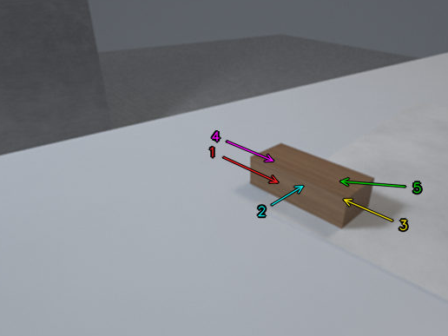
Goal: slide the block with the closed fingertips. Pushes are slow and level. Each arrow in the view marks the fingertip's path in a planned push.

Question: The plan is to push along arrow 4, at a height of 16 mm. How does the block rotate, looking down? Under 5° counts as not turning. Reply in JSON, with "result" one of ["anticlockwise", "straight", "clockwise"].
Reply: {"result": "straight"}
